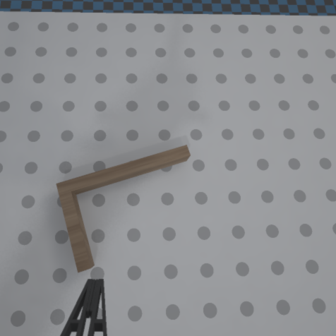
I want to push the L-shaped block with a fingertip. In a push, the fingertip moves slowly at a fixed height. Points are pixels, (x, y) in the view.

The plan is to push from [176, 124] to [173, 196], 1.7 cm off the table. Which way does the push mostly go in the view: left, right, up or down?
down

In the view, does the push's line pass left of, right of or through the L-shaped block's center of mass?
Right of it

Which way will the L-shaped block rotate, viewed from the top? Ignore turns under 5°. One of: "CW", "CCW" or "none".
CW
